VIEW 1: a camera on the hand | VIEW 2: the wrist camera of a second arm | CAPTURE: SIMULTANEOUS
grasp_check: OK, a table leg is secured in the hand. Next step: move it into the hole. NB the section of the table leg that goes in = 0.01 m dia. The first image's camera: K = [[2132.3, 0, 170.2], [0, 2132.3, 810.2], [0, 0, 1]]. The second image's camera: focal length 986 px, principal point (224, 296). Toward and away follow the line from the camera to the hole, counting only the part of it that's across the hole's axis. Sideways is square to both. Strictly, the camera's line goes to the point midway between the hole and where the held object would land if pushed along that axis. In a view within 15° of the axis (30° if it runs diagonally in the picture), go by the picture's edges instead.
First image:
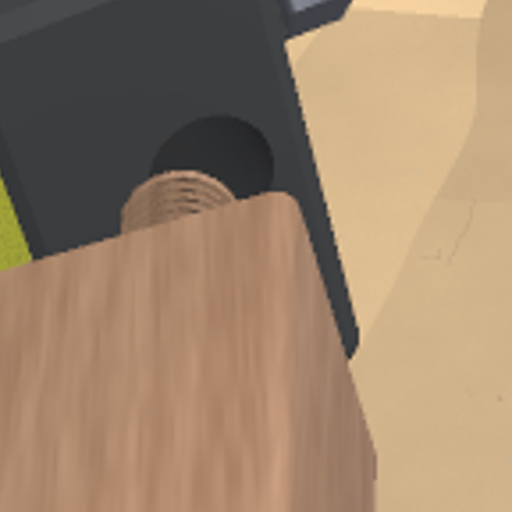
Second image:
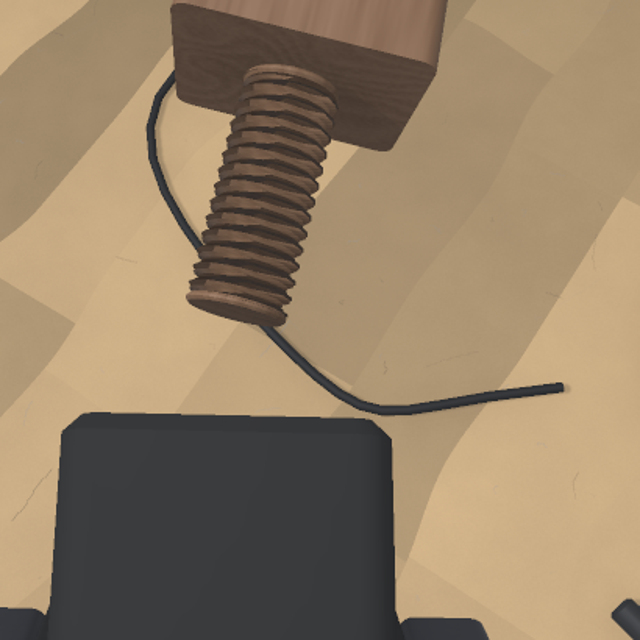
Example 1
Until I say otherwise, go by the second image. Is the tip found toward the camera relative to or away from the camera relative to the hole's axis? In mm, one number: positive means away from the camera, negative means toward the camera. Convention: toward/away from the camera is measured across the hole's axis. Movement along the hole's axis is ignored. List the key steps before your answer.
The second image: tip at (234, 313), hole at (185, 443)
The first image: tip at (182, 225), hole at (211, 176)
Let g be the gap along the axis, d the offset away from the second image's camera, and s the offset to the right in the second image
s ≈ 4.3 mm
In the second image it looks 12.1 mm out along the axis: 0.99 g - 0.13 d = 12.1
In the first image it looks 2.2 mm out along the axis: 0.52 g + 0.85 d - 0.11 s = 2.2
Solving: g = 11.7 mm, d = -4.0 mm
Final answer: -4.0
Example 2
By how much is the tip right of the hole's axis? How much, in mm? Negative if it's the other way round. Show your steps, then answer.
Tip at (234, 313), hole at (185, 443)
Gap along the axis ≈ 11.7 mm
Pushed straight in, it lands at (232, 439)
Its miss has a component of 46.5 px right
Scale that way ≈ 10.91 px/mm
Offset = 46.5 / 10.91 = 4.3 mm
Final answer: 4.3
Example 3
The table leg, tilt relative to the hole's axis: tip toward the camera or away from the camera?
away
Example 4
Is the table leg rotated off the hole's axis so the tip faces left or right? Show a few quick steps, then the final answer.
Tip at (234, 313)
20 mm back along its center line: (285, 114)
If it were straight, that would be at (238, 116)
The difference has a component of 45.4 px right
At about 10.25 px/mm, that's 45.4 / 10.25 = 4.4 mm
Its rear end leans asin(4.4 / 20) = 13° that way, so its tip points left
Final answer: left
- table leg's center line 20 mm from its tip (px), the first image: (178, 358)
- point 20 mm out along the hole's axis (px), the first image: (272, 299)
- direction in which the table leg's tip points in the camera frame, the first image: [0.02, -0.68, 0.73]
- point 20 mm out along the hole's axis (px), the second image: (192, 241)
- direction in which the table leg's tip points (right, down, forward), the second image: [-0.24, 0.95, -0.17]
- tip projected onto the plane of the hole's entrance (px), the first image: (150, 155)
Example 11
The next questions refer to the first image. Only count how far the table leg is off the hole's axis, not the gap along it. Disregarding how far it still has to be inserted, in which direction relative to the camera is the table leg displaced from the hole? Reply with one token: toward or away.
toward
